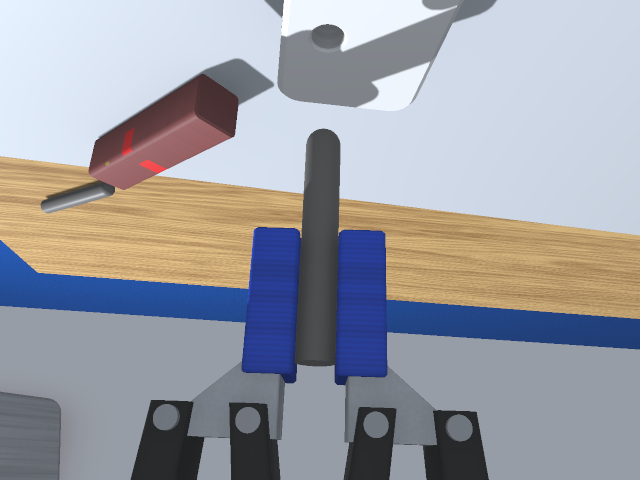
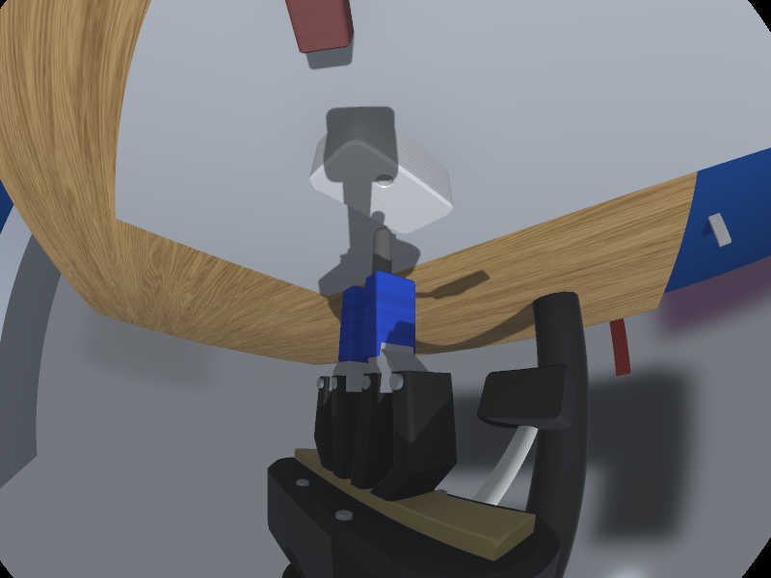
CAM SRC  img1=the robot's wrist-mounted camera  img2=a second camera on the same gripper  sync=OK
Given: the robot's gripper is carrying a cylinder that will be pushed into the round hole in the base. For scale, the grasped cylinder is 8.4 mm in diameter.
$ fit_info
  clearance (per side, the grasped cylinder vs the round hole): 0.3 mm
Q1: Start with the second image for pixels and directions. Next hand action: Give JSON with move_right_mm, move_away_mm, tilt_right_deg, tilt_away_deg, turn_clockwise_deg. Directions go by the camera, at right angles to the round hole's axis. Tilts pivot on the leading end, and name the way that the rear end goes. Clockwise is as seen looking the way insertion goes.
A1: {"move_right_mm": -0.1, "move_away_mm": 0.1, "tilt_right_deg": 0, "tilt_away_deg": 0, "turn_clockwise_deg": 0}
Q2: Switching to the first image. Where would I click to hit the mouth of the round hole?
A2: (327, 38)
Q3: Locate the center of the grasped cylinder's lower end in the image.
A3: (323, 131)
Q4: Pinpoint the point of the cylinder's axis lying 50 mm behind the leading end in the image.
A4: (316, 335)
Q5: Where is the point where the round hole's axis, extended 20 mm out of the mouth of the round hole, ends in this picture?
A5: (325, 101)
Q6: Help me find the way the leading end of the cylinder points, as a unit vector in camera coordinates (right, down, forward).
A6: [0.04, -0.93, 0.37]
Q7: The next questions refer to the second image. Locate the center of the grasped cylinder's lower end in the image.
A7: (383, 228)
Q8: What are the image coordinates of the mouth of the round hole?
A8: (384, 181)
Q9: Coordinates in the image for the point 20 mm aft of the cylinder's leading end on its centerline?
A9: (382, 268)
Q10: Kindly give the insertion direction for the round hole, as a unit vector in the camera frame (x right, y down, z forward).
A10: [0.03, -0.93, 0.37]
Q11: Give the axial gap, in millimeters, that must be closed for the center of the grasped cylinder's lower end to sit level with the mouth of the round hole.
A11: 29.0 mm
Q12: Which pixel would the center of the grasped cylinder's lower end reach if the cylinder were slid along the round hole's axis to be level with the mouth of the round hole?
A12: (384, 181)
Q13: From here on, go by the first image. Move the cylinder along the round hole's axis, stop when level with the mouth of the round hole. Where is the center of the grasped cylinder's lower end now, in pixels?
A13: (327, 38)
